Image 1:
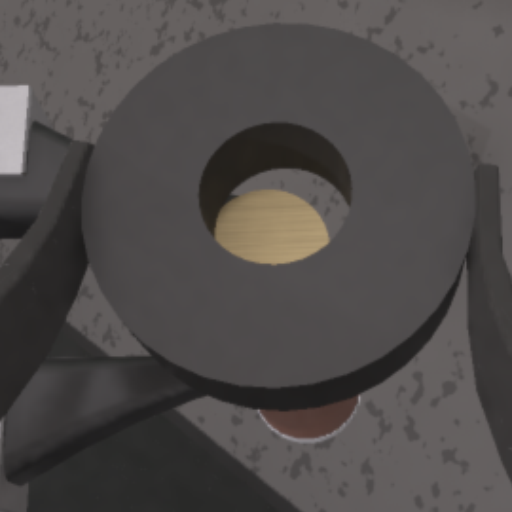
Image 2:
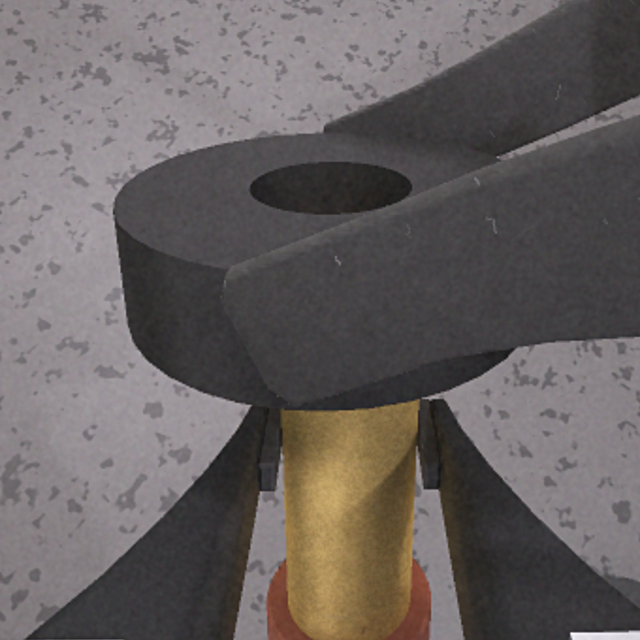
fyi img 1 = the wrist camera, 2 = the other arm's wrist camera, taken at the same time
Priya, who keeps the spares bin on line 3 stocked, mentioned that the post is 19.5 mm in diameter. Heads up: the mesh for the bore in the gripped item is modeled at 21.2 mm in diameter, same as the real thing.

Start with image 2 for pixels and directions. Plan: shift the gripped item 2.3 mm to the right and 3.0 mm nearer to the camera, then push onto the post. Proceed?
Yes. It's already straight, so go ahead.
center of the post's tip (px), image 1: (265, 248)
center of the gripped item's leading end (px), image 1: (284, 232)
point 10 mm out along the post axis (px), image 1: (258, 225)
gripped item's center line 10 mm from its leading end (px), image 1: (278, 207)
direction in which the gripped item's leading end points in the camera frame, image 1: [0.10, 0.40, 0.91]
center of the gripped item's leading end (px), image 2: (333, 293)
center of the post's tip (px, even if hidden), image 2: (350, 306)
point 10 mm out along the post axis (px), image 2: (350, 238)
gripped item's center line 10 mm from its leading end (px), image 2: (332, 226)
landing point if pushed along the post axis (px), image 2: (333, 296)
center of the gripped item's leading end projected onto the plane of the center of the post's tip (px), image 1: (284, 233)
